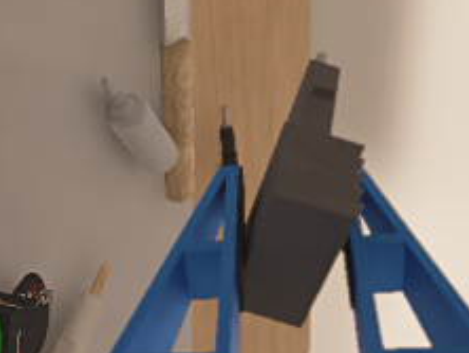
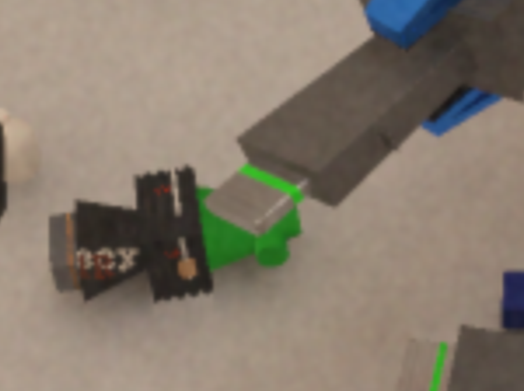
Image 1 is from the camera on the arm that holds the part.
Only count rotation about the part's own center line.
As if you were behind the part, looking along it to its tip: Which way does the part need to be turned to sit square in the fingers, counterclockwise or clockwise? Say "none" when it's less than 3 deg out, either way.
counterclockwise
